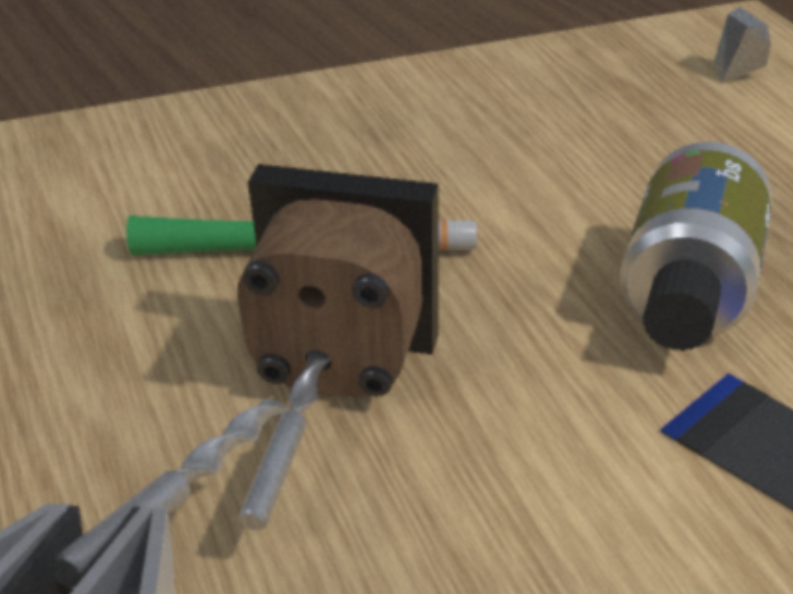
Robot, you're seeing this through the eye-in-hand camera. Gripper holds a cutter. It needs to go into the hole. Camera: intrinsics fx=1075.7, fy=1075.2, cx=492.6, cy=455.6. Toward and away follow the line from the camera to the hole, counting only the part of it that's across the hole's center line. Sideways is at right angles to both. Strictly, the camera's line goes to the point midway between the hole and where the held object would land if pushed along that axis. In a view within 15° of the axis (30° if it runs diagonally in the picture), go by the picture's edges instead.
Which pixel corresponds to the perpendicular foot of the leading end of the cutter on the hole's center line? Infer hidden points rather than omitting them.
(270, 390)
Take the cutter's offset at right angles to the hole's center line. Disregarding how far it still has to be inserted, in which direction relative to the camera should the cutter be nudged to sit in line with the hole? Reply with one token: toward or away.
toward
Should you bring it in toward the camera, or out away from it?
In toward the camera
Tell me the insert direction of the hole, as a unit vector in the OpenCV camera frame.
[0.15, -0.69, 0.71]
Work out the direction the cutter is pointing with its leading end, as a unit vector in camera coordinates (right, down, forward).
[0.27, -0.40, 0.87]
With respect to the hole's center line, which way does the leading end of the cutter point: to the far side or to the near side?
Far side
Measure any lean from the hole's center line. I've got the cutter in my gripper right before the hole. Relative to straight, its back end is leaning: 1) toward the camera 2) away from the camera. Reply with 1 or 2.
1
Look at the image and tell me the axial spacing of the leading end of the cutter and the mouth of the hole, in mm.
26.4 mm
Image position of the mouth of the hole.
(311, 297)
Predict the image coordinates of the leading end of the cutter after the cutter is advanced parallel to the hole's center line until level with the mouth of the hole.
(314, 313)
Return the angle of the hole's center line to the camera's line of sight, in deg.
40 degrees
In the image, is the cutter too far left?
No
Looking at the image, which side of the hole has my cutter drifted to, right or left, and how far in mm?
Right, 1.6 mm
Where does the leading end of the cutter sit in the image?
(273, 406)
